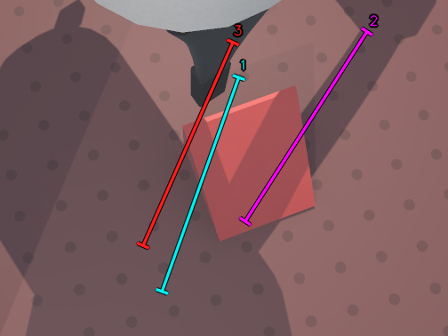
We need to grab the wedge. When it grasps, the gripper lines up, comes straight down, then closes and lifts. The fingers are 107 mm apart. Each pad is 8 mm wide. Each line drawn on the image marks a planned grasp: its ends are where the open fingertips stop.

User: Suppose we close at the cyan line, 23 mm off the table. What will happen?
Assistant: It slips out as the fingers close.
